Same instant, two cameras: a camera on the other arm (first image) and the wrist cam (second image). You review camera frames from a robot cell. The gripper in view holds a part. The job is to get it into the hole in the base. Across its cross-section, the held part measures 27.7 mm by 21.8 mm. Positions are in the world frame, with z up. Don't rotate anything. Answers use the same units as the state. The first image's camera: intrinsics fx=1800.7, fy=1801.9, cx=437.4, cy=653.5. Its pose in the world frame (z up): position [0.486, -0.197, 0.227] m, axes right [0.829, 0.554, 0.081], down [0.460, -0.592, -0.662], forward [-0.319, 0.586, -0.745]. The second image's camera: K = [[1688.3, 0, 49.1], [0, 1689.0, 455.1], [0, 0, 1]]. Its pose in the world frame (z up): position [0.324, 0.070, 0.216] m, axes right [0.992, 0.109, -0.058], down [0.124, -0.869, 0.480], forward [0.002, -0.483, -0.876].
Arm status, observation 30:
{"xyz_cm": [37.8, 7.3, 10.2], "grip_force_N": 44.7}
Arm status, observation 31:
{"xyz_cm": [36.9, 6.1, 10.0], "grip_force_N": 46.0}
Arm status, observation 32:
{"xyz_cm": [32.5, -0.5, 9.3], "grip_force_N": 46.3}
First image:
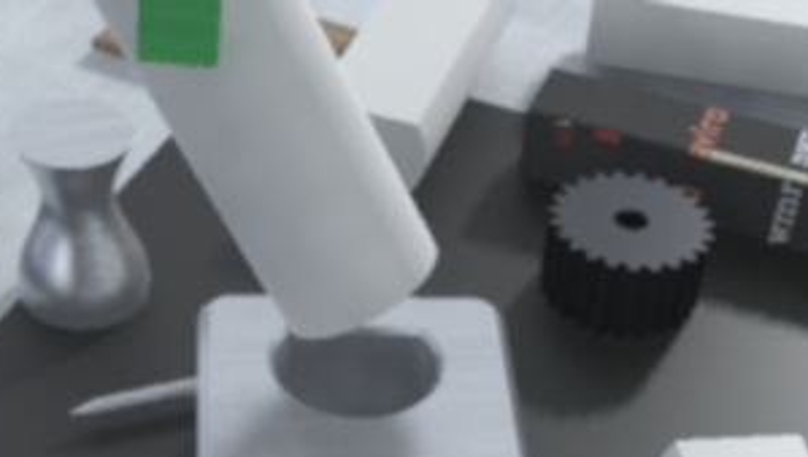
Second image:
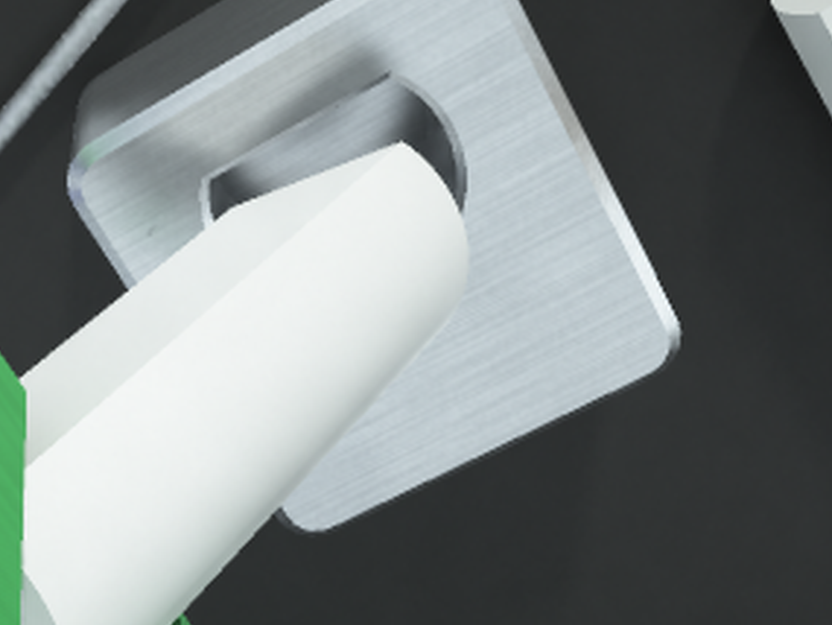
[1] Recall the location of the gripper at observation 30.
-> [37.8, 7.3, 10.2]
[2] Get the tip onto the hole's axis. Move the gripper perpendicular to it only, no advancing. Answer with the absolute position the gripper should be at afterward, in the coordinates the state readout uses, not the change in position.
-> [32.5, -0.5, 9.3]
